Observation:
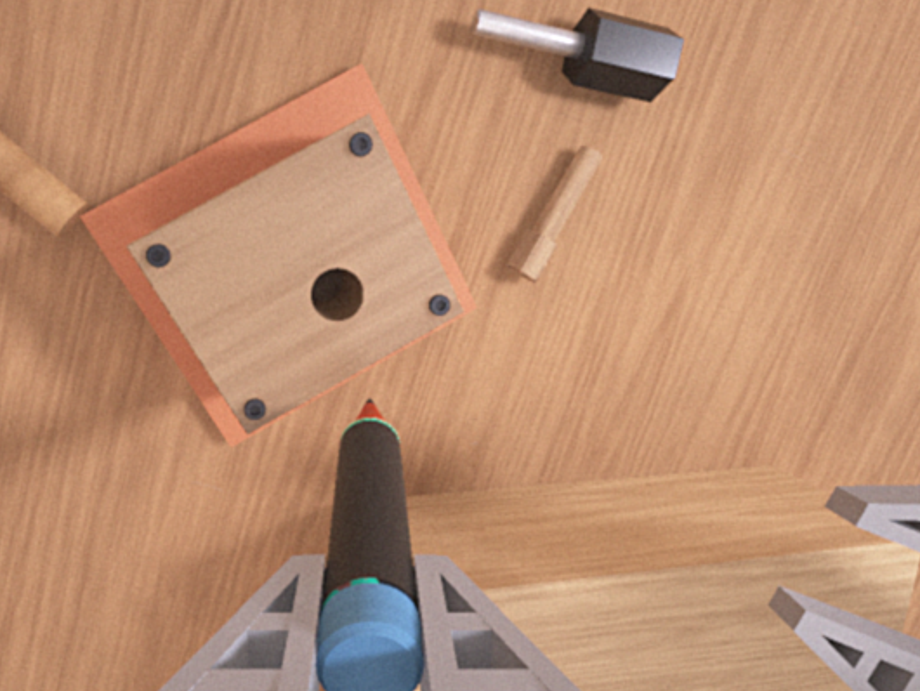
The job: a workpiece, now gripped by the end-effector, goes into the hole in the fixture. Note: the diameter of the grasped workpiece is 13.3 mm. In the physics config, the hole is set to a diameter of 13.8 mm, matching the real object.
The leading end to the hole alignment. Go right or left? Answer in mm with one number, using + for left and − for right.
7.6
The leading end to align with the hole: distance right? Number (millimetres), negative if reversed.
-7.6
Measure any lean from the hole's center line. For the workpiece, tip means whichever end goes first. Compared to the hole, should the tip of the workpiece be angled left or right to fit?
Left.
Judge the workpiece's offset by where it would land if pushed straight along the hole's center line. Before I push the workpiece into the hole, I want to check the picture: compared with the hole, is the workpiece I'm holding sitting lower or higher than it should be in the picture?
lower
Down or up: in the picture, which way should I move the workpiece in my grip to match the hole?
up
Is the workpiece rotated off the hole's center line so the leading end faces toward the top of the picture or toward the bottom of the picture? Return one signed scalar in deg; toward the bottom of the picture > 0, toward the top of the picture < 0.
-3
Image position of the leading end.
(369, 400)
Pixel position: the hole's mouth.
(337, 294)
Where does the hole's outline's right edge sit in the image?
(364, 294)
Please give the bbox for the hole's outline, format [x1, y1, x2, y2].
[310, 267, 363, 321]
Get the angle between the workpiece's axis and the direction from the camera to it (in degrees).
20 degrees
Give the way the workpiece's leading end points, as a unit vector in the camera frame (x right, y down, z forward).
[0.00, -0.31, 0.95]
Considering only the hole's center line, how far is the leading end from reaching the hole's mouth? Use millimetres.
Hard to tell from nearly end-on: about 0 to 17 mm. A look from the side would settle it.
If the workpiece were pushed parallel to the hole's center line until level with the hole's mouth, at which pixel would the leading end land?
(366, 396)
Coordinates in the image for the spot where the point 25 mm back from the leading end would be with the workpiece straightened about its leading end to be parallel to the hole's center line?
(390, 432)
